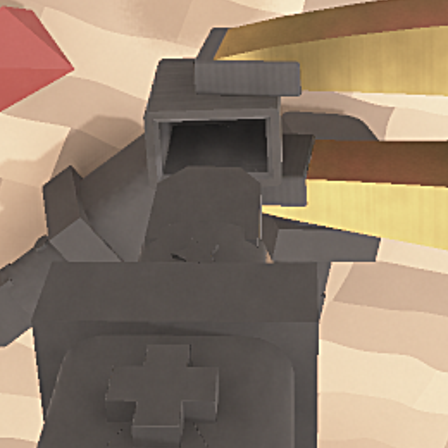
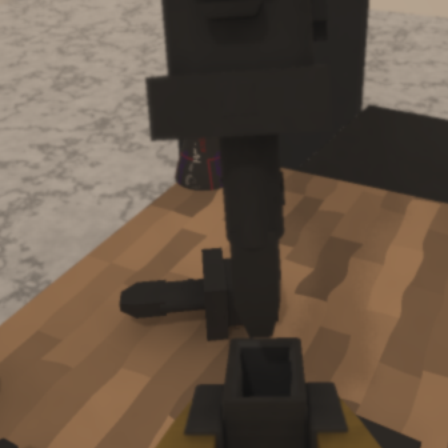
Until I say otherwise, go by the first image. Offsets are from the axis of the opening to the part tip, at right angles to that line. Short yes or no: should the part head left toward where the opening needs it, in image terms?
Yes
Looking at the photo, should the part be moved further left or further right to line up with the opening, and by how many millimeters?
Further left, 1 mm
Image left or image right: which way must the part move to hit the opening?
Image left
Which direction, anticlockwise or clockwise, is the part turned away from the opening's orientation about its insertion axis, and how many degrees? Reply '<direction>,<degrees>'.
clockwise,2
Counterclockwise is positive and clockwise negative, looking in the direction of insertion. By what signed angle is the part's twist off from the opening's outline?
-2°
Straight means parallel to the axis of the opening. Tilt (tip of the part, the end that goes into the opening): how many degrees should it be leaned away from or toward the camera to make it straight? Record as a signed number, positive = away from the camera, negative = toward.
3°
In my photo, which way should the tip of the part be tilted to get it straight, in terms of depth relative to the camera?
Away from the camera
